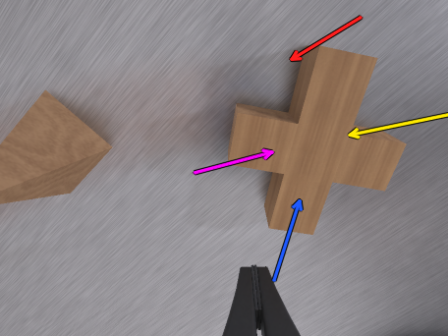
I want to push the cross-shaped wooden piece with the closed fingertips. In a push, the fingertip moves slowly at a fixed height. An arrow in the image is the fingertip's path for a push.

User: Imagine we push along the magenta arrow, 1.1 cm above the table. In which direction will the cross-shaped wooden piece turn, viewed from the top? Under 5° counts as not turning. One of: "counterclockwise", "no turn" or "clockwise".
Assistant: clockwise
